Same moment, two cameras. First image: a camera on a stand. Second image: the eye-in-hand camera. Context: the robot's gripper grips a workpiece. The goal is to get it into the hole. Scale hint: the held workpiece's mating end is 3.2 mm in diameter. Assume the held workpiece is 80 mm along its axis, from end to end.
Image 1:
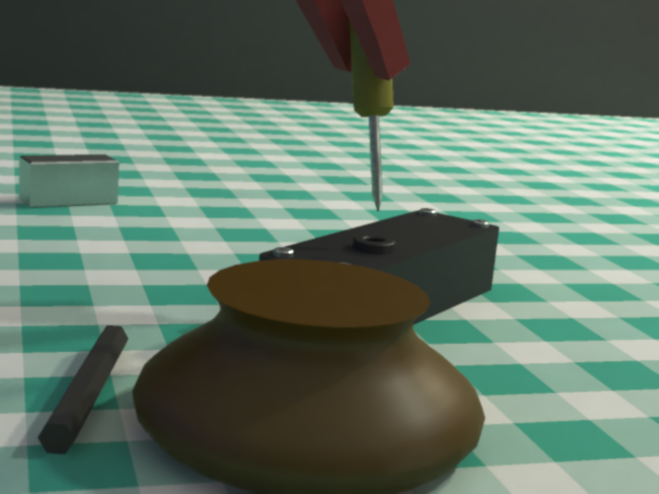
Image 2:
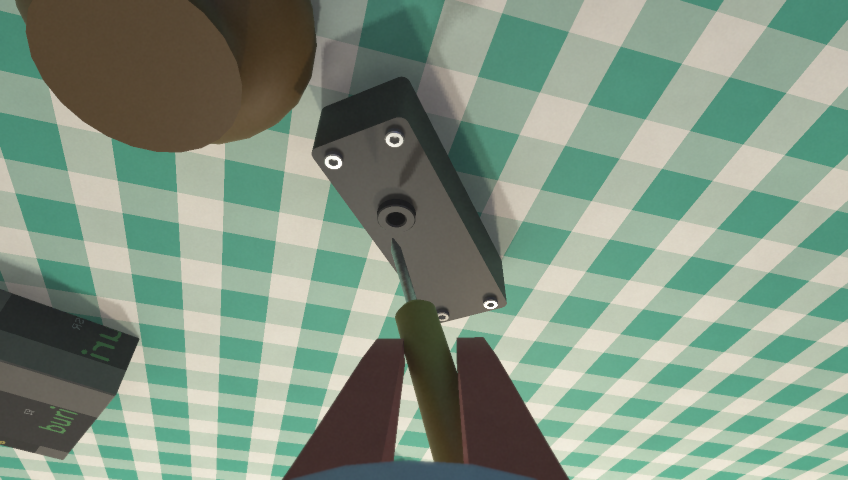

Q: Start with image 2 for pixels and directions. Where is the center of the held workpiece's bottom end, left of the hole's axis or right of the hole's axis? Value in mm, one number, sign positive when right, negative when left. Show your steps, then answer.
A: Tip at [392, 238], hole at [396, 219]
Gap along the axis ≈ 8.3 mm
Pushed straight in, it lands at [393, 219]
Its miss has a component of 2.4 px left
Scale that way ≈ 3.16 px/mm
Offset = 2.4 / 3.16 = 0.8 mm
So: -0.8
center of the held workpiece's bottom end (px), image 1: [378, 211]
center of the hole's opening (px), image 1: [374, 238]
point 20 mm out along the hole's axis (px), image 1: [381, 171]
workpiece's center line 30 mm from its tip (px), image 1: [373, 107]
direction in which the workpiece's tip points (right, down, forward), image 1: [0.05, 1.00, 0.03]
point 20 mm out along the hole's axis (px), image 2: [393, 267]
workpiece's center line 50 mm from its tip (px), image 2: [435, 379]
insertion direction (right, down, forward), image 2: [0.01, -0.72, 0.69]
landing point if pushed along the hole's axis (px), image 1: [375, 239]
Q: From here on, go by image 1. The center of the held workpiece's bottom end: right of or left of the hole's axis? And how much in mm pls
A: right, 0.3 mm
